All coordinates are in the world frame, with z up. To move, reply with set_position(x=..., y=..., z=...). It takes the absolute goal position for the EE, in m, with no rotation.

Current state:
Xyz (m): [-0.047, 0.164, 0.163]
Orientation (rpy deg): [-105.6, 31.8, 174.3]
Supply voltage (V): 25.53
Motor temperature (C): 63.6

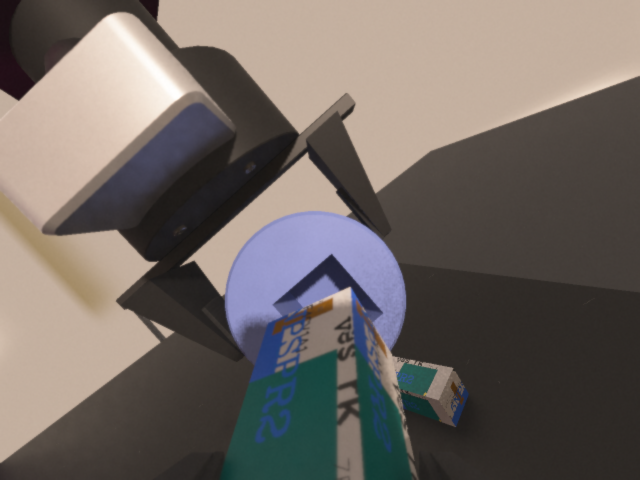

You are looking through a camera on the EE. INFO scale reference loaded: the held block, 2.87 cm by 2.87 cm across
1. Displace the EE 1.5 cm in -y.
set_position(x=-0.047, y=0.149, z=0.163)
